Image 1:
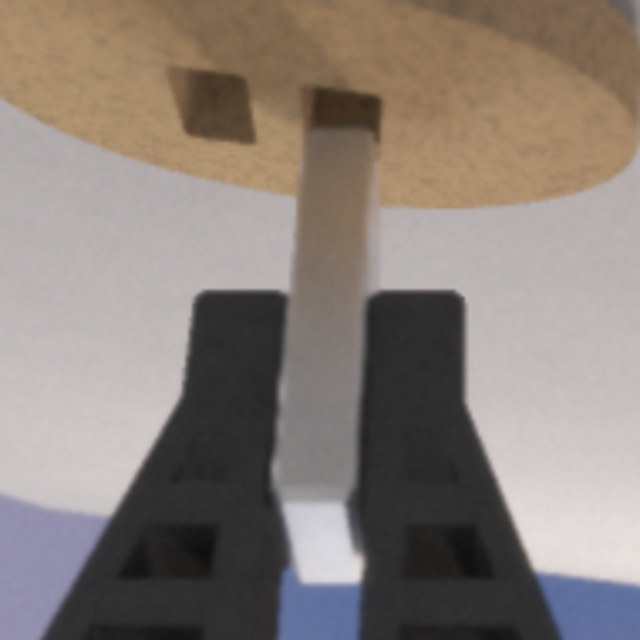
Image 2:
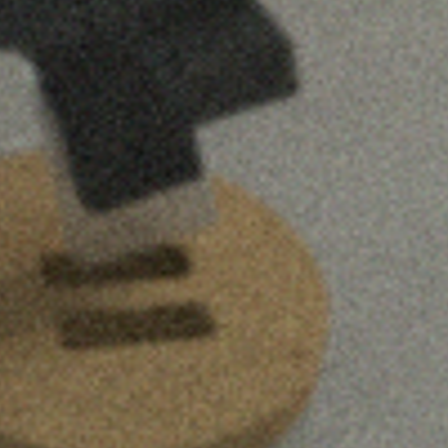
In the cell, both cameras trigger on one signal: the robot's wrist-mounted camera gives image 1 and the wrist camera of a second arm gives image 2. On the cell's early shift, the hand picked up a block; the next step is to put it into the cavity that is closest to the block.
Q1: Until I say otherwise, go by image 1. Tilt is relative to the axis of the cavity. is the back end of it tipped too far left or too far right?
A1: right

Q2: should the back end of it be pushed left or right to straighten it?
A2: left

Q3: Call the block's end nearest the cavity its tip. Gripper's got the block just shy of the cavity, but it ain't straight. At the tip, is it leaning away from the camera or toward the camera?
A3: Away

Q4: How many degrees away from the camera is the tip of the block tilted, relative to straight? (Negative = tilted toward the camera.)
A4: 15°

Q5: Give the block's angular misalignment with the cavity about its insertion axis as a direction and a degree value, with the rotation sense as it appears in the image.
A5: anticlockwise 5 deg

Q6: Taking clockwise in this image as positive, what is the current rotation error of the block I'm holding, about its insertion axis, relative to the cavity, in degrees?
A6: -5°

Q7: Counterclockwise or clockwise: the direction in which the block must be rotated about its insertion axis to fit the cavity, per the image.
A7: clockwise

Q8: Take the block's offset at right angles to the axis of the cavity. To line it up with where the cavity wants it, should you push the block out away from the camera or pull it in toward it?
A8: Pull in

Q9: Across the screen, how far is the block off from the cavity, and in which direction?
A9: 1.0 mm to the right

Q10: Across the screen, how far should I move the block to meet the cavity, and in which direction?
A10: 1.0 mm to the left
